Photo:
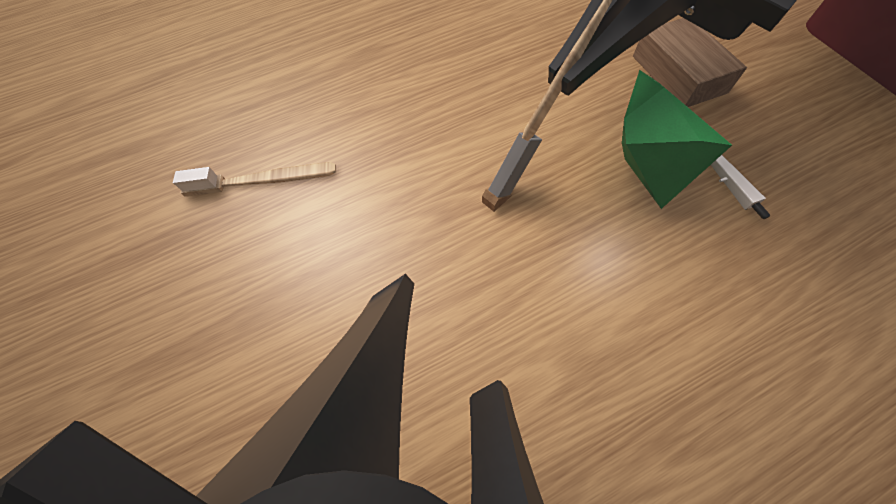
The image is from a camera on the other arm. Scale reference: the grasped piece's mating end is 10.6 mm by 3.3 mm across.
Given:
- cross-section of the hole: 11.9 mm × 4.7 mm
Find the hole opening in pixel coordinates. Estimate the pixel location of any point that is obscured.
(531, 135)

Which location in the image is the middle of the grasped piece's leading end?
(525, 139)

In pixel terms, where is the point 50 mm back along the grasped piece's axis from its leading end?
(587, 35)

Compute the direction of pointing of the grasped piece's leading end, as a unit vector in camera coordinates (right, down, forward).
[-0.47, 0.80, 0.37]

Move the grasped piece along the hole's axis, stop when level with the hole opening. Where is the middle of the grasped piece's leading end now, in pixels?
(522, 144)

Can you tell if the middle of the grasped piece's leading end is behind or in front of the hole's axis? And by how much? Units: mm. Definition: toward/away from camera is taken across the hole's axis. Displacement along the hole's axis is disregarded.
Can't tell exactly from this view: somewhere between 28 mm in front and 17 mm in front. A closer look or another angle would help.

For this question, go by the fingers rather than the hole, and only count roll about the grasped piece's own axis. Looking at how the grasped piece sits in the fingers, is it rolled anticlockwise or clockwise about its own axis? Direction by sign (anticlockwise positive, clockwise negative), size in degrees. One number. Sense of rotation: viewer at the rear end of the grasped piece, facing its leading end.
0

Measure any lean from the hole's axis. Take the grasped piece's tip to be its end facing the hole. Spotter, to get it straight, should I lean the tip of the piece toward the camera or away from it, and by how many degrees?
Away from the camera, 11°

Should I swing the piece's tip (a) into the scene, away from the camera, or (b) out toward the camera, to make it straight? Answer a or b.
a

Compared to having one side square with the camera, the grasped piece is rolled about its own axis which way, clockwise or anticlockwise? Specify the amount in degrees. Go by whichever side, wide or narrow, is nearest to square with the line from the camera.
Clockwise, 19°

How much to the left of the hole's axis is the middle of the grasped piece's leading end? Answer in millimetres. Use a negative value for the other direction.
+2

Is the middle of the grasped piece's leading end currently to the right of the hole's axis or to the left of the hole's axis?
Left
